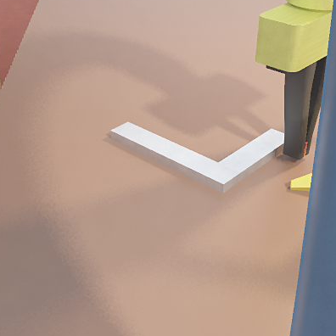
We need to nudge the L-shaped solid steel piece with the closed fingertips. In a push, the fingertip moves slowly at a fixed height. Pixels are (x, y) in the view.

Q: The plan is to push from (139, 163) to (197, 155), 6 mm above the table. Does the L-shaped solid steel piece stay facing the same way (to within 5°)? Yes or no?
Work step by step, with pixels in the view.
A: In the view, it goes mostly right.
The center of mass is at (204, 154).
The push's line passes through the center of mass.
Pushing right, through the center of mass, slides it with almost no turn.
Answer: Yes
